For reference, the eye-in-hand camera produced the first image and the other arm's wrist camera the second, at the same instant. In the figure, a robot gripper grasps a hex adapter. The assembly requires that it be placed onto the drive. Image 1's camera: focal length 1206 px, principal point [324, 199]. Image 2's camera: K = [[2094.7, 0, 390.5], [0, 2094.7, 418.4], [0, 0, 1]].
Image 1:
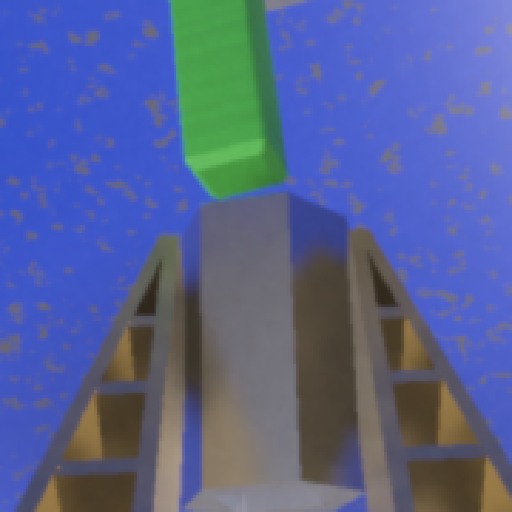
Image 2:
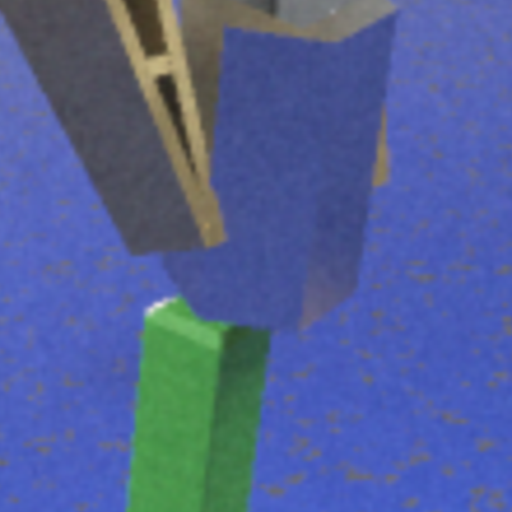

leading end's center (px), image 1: [263, 226]
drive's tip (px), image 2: [210, 307]
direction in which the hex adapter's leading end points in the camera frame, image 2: [-0.13, 0.79, 0.60]
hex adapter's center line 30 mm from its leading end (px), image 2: [281, 72]
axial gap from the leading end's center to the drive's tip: 6 mm
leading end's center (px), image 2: [258, 279]
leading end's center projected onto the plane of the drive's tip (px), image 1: [259, 193]
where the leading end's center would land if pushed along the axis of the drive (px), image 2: [253, 319]
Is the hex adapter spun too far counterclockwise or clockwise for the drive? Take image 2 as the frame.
Clockwise
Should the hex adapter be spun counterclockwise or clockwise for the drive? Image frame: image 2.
Counterclockwise
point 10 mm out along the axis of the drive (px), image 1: [246, 237]
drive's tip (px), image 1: [239, 177]
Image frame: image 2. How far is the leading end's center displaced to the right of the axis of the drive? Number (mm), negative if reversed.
6
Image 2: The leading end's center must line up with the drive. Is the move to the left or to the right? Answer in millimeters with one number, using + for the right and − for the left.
-6
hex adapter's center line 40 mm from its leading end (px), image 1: [272, 496]
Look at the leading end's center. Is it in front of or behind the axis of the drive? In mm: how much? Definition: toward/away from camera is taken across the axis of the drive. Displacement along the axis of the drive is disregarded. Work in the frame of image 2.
in front, 2 mm
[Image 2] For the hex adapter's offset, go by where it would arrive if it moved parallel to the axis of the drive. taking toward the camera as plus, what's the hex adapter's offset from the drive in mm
+2 mm
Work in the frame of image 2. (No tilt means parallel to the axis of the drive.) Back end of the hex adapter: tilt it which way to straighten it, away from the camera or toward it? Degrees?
Away from the camera, 6.2°
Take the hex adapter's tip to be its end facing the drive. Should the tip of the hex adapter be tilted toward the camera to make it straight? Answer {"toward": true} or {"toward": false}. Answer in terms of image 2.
{"toward": true}
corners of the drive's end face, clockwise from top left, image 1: [193, 169], [262, 151], [283, 185], [217, 201]
